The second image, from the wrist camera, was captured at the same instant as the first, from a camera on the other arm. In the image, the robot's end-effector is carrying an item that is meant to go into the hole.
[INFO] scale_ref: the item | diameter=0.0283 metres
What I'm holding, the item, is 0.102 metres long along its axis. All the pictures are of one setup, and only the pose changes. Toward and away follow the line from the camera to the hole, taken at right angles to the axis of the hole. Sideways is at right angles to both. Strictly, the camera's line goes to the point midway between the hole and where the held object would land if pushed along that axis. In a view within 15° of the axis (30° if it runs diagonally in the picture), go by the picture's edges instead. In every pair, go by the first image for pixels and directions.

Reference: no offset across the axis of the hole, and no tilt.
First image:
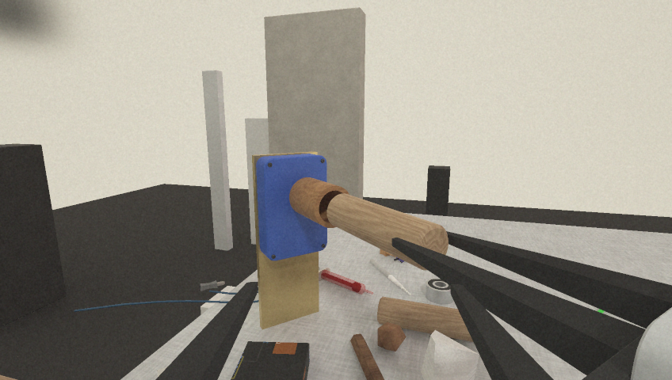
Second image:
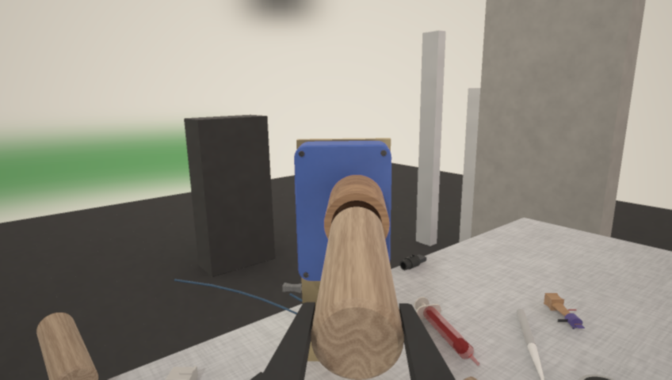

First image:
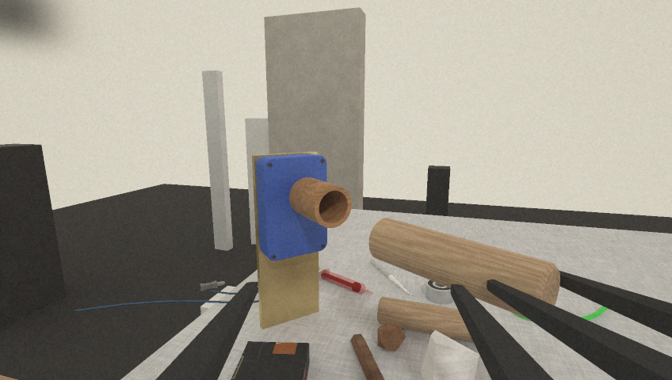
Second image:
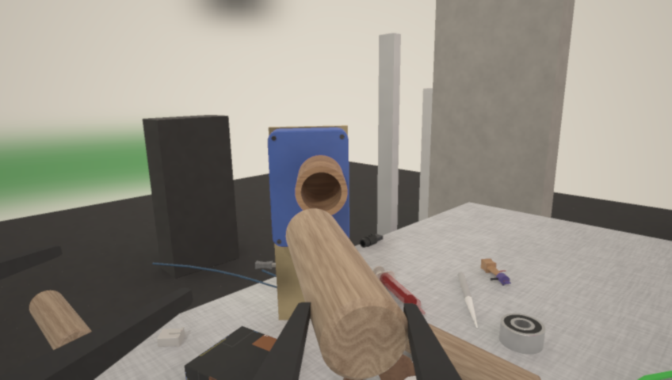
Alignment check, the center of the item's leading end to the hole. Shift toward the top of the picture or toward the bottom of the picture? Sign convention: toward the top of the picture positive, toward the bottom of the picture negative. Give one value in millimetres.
7.0
